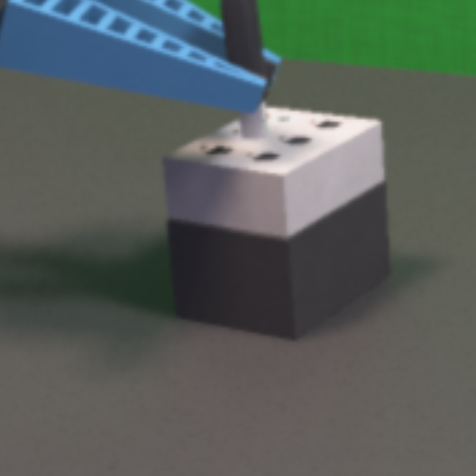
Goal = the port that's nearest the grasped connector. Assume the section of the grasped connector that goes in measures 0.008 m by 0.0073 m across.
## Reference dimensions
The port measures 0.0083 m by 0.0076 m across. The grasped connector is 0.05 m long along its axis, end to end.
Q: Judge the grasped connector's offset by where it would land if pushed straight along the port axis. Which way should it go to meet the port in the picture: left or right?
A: Right
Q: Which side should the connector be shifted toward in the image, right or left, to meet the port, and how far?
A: Right, 3 mm
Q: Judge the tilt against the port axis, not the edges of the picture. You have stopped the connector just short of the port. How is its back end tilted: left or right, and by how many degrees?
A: Left, 3°
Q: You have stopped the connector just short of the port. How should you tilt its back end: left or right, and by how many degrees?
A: Right, 3°
